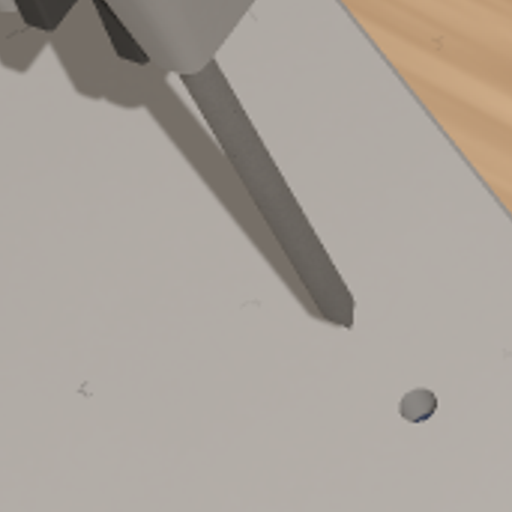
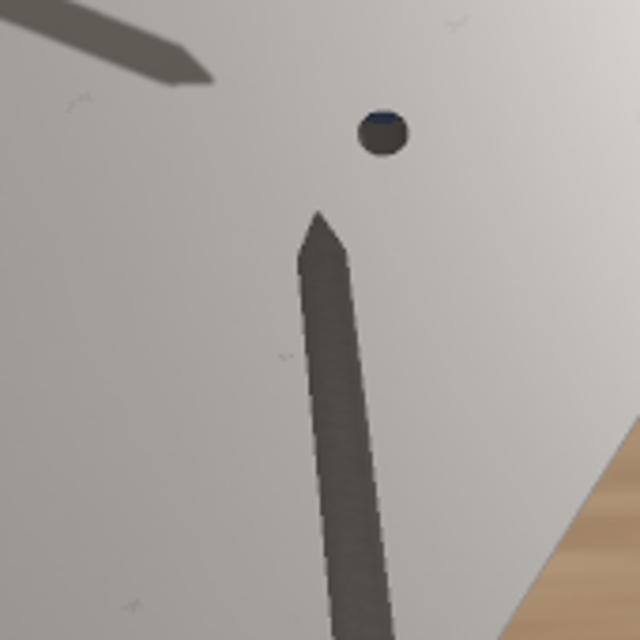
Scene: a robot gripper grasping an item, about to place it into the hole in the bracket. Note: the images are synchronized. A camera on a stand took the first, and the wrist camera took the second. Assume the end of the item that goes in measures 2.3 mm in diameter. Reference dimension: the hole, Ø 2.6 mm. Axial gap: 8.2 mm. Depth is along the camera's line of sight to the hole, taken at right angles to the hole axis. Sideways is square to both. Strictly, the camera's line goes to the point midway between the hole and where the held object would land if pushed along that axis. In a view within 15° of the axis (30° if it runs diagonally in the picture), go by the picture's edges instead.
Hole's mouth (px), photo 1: x=418, y=405
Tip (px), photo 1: x=349, y=326
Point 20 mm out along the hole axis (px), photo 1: x=346, y=253
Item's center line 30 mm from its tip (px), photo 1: x=233, y=128
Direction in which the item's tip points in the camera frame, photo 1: [0.19, 0.38, 0.90]
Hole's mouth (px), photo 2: x=383, y=133
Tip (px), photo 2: x=317, y=214
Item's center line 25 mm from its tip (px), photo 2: x=358, y=589
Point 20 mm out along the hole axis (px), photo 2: x=392, y=352
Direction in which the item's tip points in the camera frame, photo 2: [-0.13, -0.50, 0.86]
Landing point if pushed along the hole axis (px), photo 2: x=318, y=132
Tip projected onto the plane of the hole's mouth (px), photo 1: x=379, y=387

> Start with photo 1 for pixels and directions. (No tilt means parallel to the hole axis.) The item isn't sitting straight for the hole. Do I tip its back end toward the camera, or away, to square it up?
Away

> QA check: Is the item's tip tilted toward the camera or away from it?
The tip is tilted 6° away from the camera.

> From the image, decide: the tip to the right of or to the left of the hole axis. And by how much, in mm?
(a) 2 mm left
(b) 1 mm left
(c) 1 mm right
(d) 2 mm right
a

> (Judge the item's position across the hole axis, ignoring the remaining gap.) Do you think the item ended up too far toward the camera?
No

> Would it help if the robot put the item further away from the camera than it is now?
No

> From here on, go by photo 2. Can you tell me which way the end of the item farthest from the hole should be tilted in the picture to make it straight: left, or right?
Left

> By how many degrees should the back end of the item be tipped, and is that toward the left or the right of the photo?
4°, toward the left.
